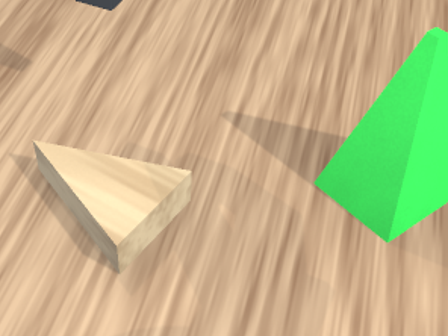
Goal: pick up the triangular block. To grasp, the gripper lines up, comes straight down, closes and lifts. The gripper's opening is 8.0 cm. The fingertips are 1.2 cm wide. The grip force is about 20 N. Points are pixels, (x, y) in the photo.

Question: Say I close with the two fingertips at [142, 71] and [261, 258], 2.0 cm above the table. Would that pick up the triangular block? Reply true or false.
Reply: false
